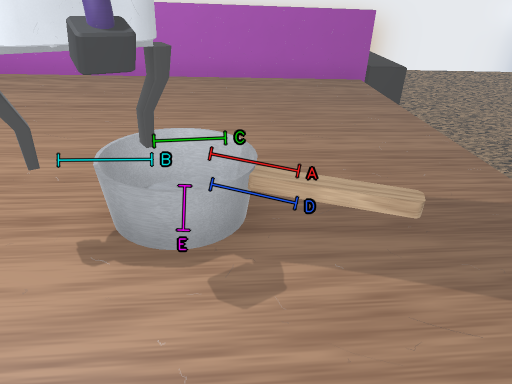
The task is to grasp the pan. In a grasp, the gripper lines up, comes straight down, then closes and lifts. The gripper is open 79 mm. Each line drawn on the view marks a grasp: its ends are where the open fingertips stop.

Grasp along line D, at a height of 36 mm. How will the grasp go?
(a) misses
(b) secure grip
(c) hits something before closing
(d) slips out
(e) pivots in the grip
c
